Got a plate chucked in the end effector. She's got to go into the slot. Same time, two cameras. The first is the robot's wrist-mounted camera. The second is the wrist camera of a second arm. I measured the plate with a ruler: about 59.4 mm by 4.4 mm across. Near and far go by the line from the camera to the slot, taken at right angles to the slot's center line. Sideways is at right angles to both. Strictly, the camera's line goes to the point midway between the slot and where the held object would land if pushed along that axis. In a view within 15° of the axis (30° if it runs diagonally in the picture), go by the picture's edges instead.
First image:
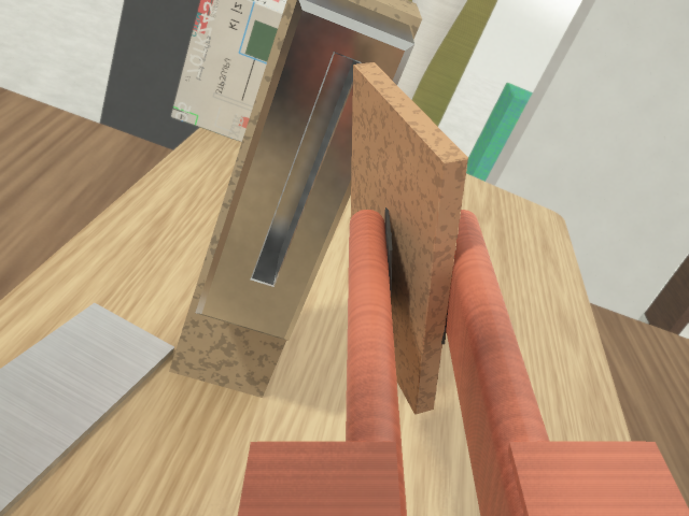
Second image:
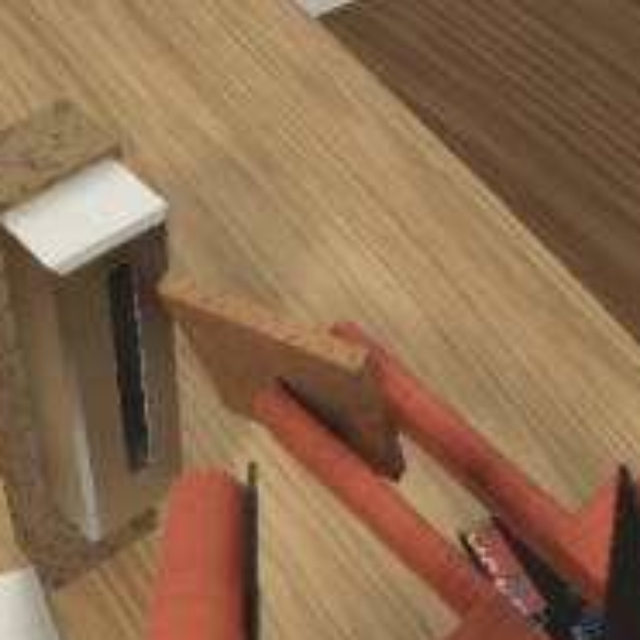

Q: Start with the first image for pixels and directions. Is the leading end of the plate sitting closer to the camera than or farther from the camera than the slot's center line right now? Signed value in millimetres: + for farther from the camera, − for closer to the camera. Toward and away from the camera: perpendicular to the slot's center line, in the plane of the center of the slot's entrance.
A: -1.7

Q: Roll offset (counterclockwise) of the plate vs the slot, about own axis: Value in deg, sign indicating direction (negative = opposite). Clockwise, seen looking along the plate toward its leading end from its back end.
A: 21

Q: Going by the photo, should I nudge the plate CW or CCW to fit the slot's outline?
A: Nudge it 21° CW.

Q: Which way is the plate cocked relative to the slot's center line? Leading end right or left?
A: left

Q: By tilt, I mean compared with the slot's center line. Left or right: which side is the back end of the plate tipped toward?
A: Right

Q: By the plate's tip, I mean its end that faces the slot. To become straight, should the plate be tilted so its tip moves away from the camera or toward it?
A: It should be tilted so its tip moves away from the camera.
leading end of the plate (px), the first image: [359, 190]
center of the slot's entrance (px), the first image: [300, 180]
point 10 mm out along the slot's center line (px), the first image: [297, 200]
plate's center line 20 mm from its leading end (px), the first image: [394, 240]
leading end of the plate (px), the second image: [199, 346]
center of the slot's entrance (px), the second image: [130, 375]
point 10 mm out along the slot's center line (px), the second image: [160, 405]
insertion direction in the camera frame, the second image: [-0.64, -0.65, 0.41]
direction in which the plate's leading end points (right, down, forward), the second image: [-0.87, -0.40, 0.27]
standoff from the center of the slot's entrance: 6.3 mm
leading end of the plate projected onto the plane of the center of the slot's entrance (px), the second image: [180, 327]
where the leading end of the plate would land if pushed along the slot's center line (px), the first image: [359, 179]
